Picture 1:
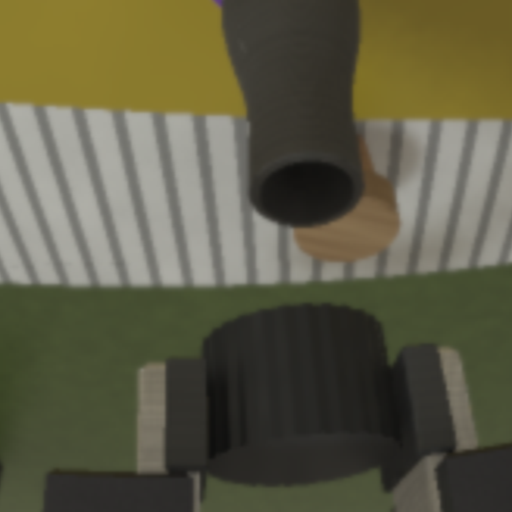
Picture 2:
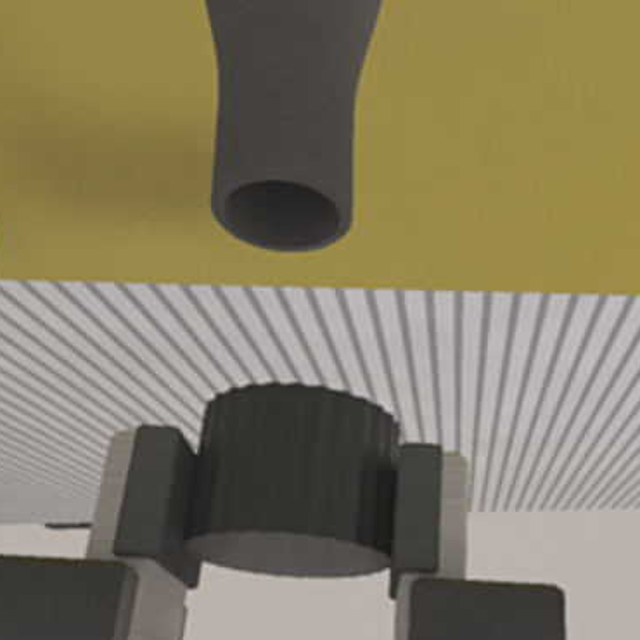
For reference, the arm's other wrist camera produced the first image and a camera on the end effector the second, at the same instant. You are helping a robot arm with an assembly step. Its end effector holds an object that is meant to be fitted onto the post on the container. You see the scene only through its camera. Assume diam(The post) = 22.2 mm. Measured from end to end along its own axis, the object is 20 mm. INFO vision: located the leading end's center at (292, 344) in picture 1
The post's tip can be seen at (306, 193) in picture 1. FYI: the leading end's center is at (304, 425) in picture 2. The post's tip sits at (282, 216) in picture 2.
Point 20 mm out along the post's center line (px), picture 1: (313, 279)
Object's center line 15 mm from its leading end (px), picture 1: (300, 431)
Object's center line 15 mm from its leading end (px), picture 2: (293, 523)
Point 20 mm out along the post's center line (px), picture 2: (277, 331)
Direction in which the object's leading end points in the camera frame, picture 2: [0.04, -0.93, 0.36]
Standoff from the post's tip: 34.2 mm
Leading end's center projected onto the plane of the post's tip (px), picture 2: (310, 224)
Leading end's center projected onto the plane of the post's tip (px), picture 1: (285, 186)

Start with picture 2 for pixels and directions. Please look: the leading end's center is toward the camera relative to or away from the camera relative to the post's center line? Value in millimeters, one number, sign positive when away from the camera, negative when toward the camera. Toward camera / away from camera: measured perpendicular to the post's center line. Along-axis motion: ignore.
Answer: +1.4

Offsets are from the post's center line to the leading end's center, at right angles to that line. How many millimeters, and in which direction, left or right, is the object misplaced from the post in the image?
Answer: 4.4 mm, right

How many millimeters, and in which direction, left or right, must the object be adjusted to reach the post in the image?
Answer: 4.4 mm, left

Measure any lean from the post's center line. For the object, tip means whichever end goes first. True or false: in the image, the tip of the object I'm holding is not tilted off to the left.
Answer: True

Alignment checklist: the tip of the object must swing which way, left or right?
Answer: left

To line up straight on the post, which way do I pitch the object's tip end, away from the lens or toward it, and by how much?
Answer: Toward the lens, 4.3°
